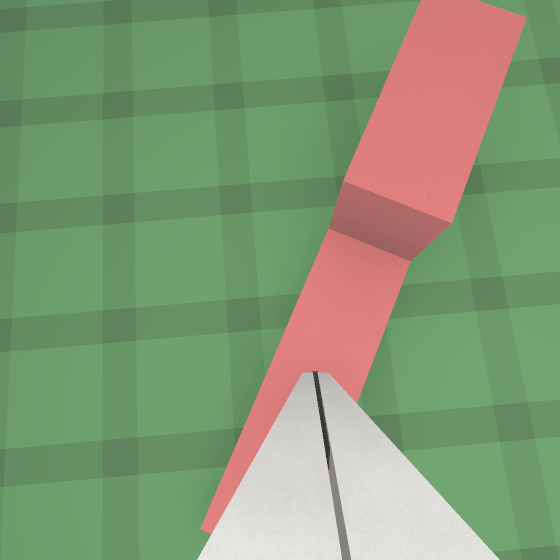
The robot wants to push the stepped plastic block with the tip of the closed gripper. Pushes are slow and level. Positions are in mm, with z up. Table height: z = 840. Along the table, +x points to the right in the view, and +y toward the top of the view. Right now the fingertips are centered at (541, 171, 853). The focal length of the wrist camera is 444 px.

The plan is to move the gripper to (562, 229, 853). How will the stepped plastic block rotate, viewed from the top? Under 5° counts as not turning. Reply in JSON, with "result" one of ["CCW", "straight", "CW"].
{"result": "straight"}

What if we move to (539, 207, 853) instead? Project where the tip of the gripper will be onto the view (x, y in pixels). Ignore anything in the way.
(306, 266)
